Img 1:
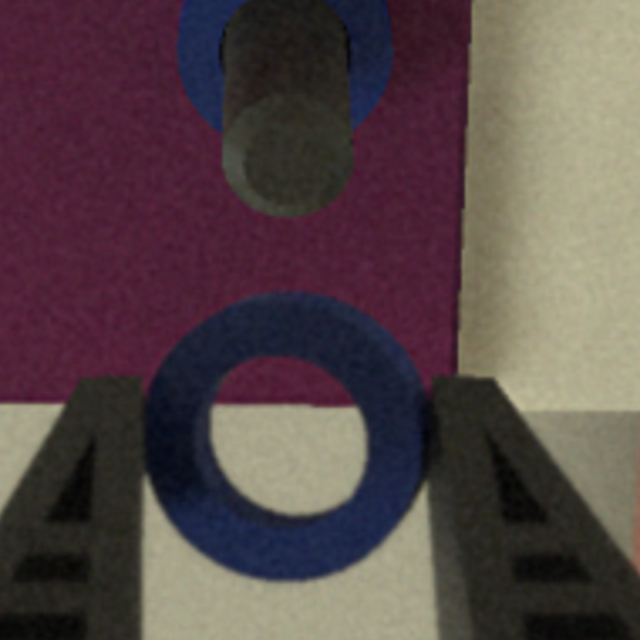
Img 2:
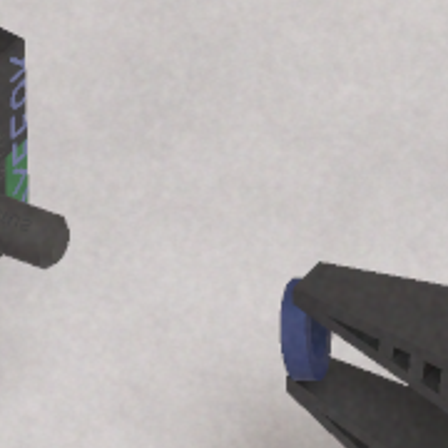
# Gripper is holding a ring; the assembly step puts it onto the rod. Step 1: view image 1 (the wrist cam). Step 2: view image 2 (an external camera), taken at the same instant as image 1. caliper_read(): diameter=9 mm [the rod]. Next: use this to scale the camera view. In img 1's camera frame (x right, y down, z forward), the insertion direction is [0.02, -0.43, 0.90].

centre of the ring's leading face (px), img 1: [295, 429]
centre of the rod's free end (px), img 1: [288, 164]
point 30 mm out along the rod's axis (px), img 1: [293, 350]
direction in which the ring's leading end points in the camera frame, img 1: [0.25, -0.17, 0.95]
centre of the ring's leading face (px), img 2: [293, 329]
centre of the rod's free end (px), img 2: [61, 245]
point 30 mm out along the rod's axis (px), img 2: [231, 307]
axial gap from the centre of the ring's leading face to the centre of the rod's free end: 40.7 mm
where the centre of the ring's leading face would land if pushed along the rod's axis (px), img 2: [61, 245]
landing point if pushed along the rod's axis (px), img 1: [288, 164]

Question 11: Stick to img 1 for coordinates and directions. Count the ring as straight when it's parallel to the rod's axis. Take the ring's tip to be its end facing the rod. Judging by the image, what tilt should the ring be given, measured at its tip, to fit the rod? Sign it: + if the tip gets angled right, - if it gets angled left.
-13°

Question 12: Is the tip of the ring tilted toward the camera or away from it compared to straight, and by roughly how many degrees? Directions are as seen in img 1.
Away from the camera, 16°

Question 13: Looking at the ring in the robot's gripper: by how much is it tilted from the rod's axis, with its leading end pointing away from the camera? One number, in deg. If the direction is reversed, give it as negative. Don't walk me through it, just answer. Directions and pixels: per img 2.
0

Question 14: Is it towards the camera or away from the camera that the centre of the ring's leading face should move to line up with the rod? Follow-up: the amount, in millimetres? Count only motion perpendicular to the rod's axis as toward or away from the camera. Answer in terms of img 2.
0.0 mm
